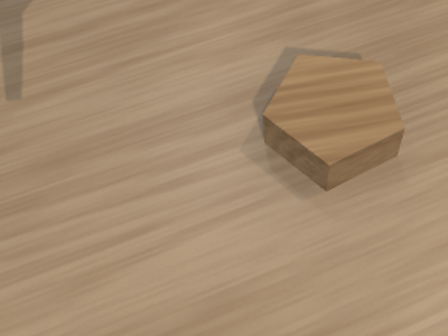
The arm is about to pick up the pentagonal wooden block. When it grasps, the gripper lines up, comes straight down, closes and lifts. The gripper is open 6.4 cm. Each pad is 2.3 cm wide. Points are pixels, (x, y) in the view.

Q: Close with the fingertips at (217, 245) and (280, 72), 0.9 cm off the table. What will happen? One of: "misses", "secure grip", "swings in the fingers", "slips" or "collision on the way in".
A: collision on the way in
